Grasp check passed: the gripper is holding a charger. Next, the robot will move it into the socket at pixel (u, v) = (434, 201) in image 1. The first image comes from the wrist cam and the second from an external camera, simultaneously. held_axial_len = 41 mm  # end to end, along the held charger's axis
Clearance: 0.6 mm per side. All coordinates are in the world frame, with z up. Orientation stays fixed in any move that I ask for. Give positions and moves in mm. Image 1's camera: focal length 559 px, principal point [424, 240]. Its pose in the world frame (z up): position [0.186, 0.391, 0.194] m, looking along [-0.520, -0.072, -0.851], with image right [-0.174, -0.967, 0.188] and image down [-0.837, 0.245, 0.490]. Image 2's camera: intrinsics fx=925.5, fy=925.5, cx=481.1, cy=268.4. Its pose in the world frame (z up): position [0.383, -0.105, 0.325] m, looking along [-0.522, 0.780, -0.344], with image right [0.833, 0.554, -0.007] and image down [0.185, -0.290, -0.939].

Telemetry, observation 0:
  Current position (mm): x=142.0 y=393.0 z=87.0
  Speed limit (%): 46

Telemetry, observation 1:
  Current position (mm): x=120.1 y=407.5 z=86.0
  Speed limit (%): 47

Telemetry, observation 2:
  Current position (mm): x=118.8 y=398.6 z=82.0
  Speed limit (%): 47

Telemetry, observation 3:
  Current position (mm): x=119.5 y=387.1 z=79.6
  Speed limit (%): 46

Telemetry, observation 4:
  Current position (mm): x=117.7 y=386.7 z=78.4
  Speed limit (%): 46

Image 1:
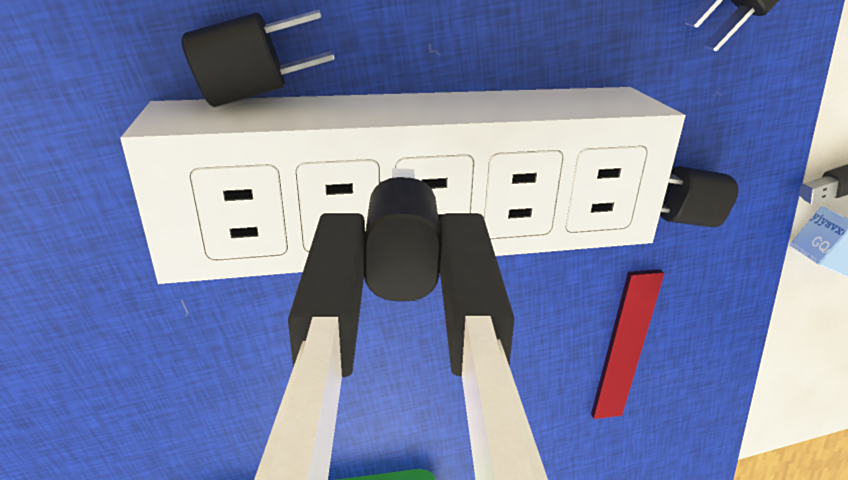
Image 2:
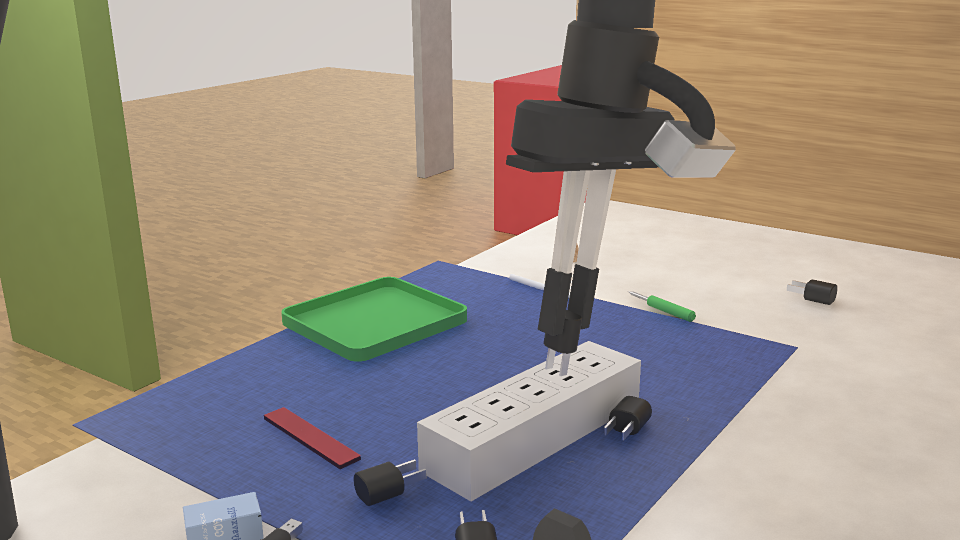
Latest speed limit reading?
46%
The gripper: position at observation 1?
x=120.1 y=407.5 z=86.0
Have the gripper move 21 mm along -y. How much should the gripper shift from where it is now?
x=0.0 y=-21.0 z=0.0
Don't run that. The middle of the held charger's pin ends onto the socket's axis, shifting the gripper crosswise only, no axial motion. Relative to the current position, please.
x=-12.3 y=-9.9 z=0.0
